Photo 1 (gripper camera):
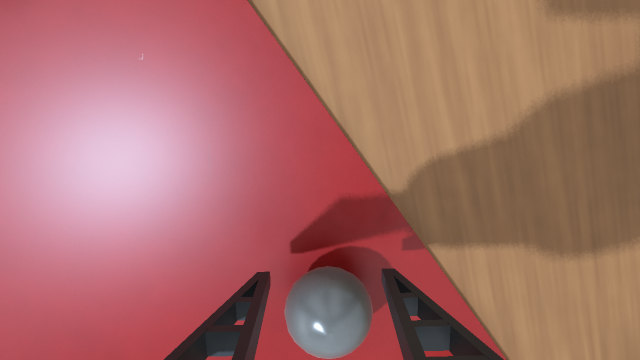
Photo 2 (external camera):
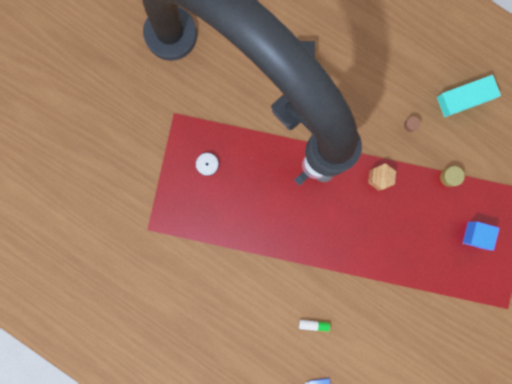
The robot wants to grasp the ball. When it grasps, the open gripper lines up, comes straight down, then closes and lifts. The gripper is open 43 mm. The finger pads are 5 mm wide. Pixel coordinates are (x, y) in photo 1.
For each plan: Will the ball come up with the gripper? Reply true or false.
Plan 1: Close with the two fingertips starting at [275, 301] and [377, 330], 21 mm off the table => true
